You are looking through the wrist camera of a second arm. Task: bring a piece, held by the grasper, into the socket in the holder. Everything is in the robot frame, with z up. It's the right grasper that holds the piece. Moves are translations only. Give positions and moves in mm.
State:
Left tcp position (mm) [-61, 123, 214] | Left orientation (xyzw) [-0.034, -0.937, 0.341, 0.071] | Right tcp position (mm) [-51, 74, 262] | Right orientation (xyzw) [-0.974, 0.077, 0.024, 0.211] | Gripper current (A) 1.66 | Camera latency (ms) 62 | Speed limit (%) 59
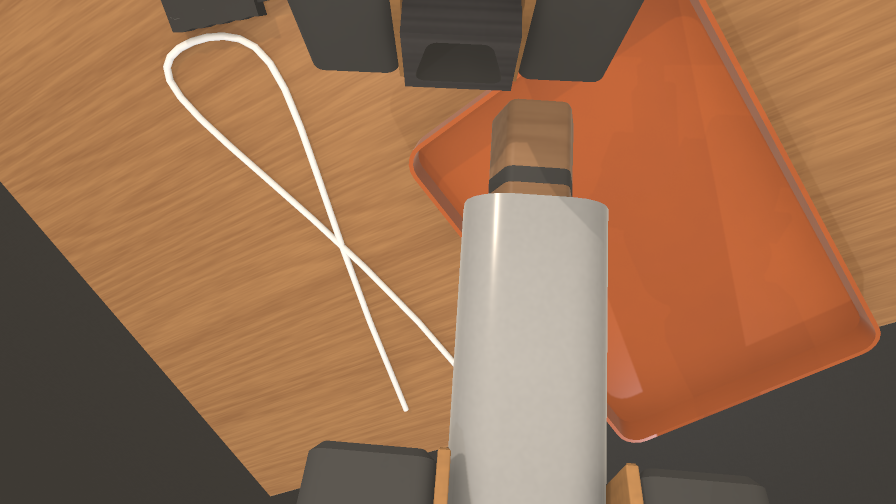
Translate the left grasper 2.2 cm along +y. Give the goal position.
[-61, 145, 214]

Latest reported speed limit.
59%
